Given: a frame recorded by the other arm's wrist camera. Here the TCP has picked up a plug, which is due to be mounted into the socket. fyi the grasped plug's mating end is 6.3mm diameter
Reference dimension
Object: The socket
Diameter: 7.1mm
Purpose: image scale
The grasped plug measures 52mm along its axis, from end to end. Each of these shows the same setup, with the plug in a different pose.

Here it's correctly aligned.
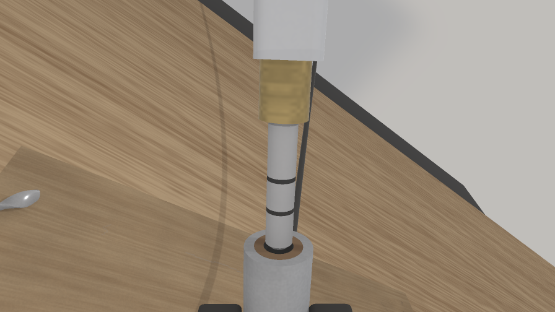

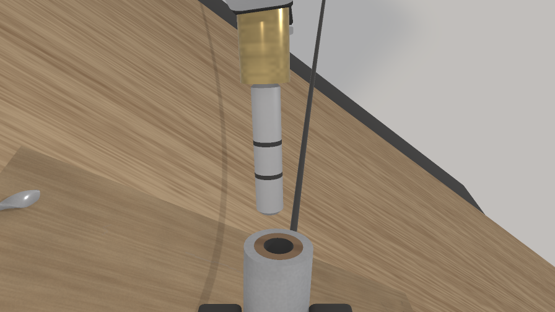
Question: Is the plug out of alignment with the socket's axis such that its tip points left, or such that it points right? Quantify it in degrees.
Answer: 3° right
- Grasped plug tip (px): (270, 211)
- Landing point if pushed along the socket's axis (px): (269, 239)

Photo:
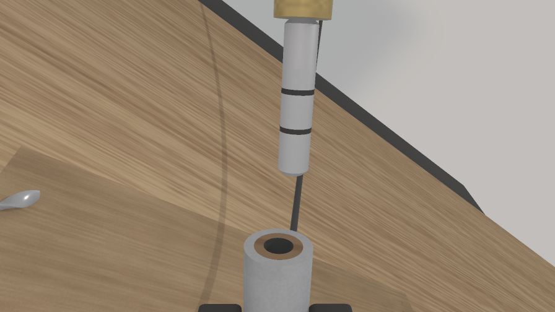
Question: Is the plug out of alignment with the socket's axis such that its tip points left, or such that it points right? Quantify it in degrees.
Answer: 1° left
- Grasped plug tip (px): (292, 172)
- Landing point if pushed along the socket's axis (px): (288, 254)

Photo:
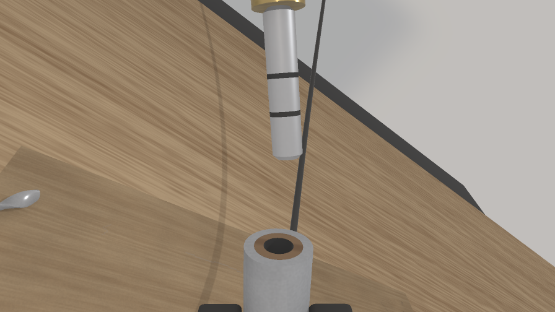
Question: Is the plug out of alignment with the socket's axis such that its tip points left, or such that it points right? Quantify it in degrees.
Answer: 6° right
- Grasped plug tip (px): (287, 158)
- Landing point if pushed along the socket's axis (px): (283, 250)

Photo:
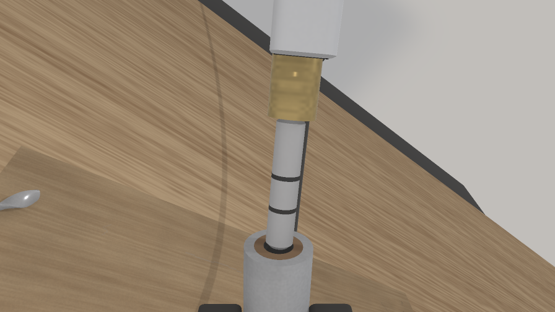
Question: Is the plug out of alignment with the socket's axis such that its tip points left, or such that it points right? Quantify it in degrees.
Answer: 3° left
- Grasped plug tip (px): (278, 245)
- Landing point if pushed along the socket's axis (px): (278, 246)

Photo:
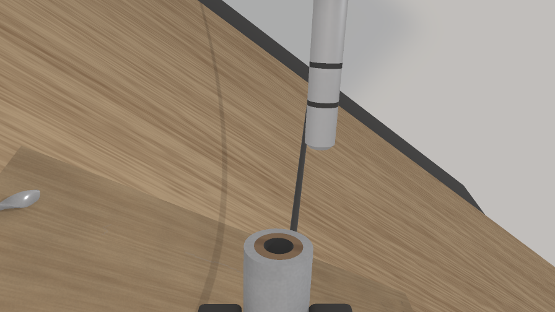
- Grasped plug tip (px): (319, 146)
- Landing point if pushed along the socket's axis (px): (312, 249)

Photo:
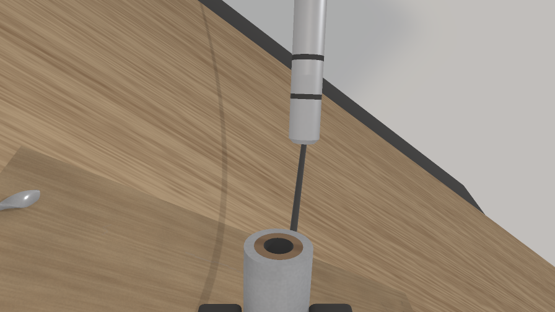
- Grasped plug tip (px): (303, 142)
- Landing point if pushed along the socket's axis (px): (297, 251)

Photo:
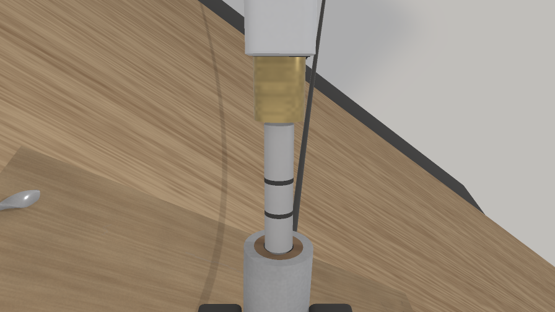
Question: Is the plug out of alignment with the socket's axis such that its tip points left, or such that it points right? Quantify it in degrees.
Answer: 2° right
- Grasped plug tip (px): (278, 249)
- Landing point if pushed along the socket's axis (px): (278, 251)
